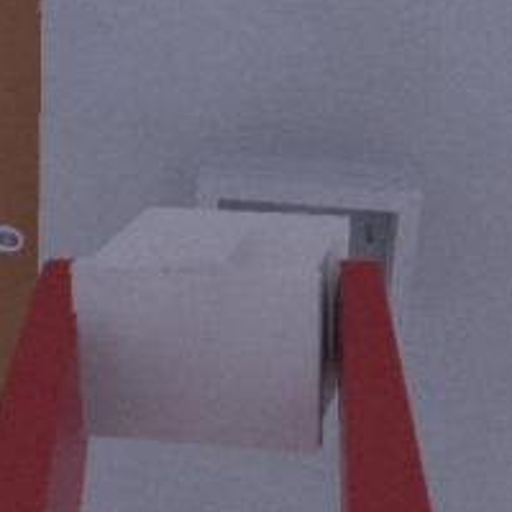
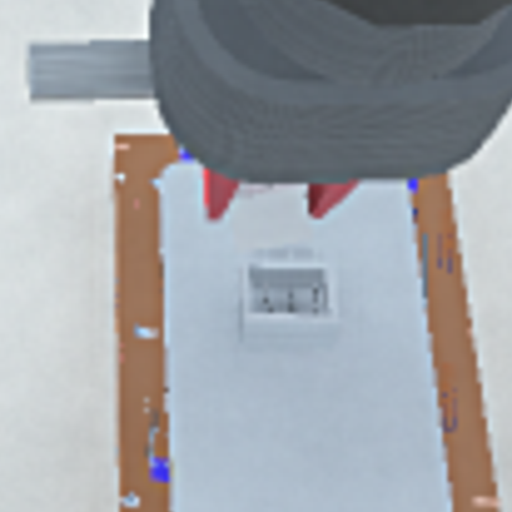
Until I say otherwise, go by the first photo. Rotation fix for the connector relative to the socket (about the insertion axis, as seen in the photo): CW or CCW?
CW
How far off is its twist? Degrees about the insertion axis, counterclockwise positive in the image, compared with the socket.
+5
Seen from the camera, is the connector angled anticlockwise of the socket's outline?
Yes
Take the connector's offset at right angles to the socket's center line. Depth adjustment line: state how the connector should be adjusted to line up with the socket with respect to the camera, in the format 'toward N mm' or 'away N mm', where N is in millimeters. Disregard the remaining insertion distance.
away 5.0 mm
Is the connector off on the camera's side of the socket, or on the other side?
the camera's side
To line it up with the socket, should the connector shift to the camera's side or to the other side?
the other side
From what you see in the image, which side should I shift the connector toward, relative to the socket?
The right
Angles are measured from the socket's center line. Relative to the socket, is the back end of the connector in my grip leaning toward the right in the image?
No
